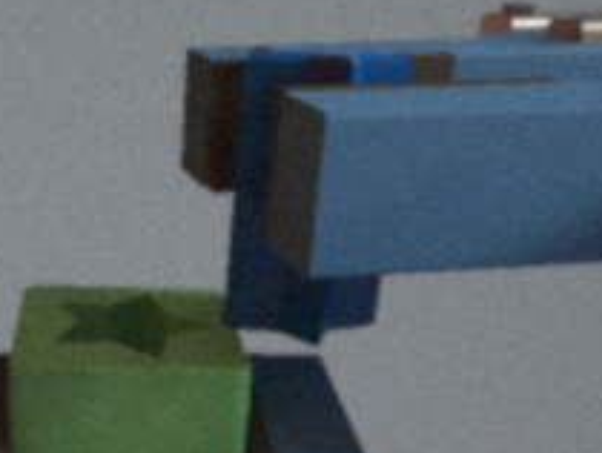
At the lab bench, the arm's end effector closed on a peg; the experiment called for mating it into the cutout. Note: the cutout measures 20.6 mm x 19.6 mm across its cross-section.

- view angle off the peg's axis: 71°
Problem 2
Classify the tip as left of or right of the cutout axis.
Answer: right
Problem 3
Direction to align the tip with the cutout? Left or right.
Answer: left
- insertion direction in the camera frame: [-0.02, 0.94, 0.35]
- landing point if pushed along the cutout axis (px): (289, 325)
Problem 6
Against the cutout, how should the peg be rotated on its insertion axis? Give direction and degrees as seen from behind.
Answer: Anticlockwise 11°
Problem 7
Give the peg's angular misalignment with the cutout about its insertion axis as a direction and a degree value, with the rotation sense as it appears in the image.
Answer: clockwise 11 deg
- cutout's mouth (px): (126, 322)
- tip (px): (289, 321)
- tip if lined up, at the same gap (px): (126, 319)
